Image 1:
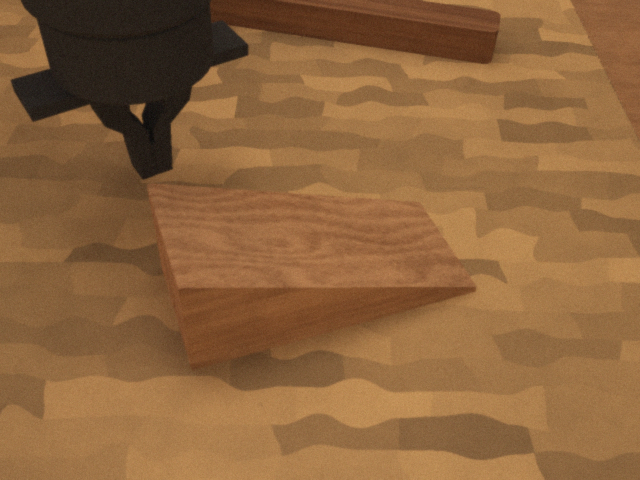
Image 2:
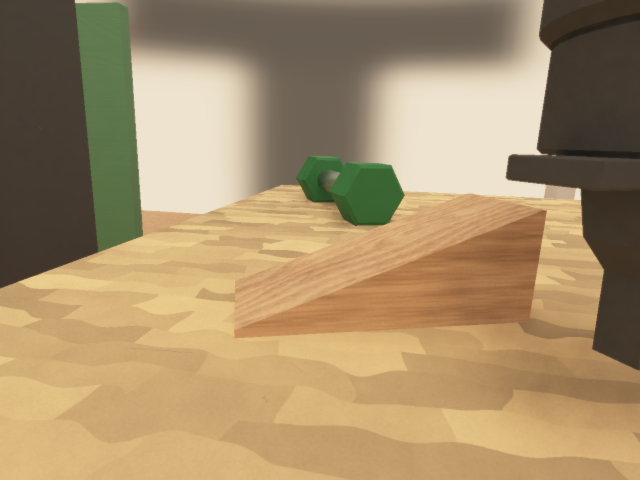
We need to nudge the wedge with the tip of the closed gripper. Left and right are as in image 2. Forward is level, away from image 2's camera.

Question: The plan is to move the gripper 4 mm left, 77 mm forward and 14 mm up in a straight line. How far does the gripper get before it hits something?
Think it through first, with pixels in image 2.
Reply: Path of the gripper's tip: [629, 354] to [503, 240]
Height above the table: 13 mm to 27 mm
After 43 mm, a finger hits the wedge at [544, 221].
Answer: About 43 mm
